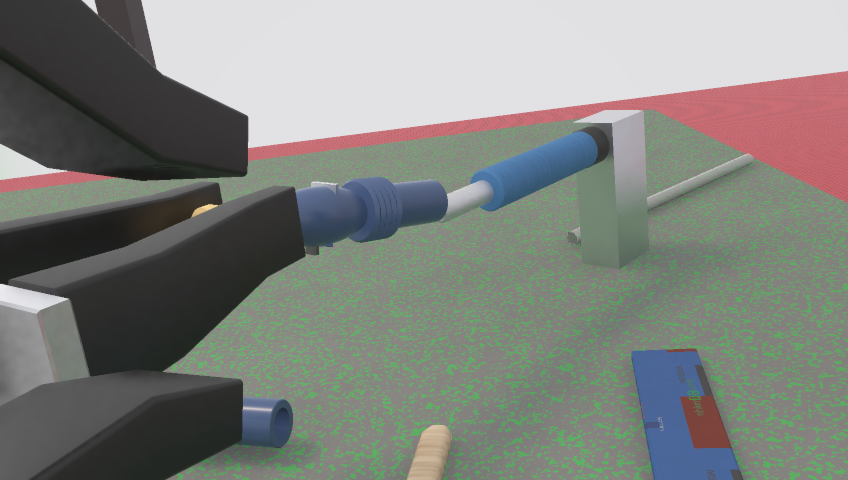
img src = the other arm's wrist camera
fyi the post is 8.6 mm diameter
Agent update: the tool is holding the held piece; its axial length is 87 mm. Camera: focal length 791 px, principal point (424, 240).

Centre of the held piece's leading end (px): (432, 200)
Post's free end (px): (438, 211)
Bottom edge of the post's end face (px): (442, 220)
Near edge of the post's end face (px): (444, 208)
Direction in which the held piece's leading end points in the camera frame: [0.68, -0.12, 0.73]
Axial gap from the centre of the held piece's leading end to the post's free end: 2.4 mm
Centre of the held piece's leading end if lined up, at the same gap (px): (433, 213)
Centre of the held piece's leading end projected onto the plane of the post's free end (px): (437, 199)
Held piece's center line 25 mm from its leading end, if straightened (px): (379, 222)
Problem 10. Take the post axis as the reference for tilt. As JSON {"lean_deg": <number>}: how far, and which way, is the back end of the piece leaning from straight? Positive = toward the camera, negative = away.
{"lean_deg": 4.0}
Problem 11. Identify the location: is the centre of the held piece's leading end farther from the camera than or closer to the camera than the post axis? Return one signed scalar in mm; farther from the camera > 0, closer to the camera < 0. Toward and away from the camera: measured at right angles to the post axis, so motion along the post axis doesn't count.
-1.7
